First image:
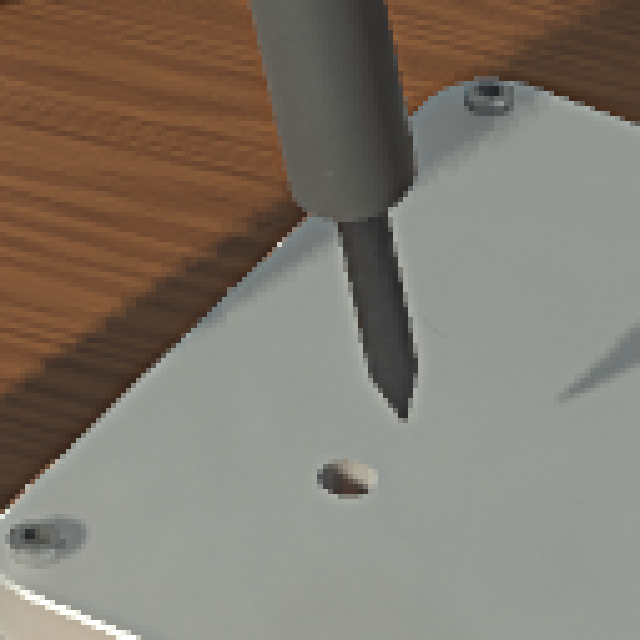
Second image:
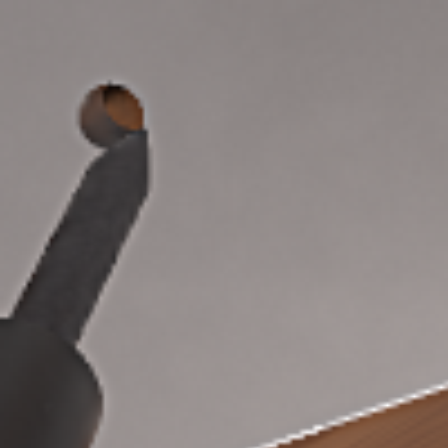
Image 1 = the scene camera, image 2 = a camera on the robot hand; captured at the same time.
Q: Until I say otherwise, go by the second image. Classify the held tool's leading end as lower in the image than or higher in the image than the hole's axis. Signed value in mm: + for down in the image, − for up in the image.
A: -1.0
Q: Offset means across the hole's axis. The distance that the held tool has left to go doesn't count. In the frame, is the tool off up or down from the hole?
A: up
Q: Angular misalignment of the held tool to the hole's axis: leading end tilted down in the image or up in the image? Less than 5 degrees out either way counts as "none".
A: up
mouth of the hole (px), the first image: (347, 478)
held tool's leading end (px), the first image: (403, 418)
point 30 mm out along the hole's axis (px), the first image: (368, 209)
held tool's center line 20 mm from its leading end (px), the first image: (372, 264)
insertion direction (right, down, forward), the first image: [-0.09, 0.80, 0.59]
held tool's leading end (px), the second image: (143, 131)
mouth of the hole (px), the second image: (110, 117)
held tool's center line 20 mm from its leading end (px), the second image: (64, 287)
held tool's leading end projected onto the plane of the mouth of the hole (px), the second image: (180, 100)
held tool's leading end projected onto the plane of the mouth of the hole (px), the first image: (396, 504)
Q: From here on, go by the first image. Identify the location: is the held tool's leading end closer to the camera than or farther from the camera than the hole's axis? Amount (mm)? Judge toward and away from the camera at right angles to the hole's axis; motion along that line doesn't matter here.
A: 3.2 mm closer
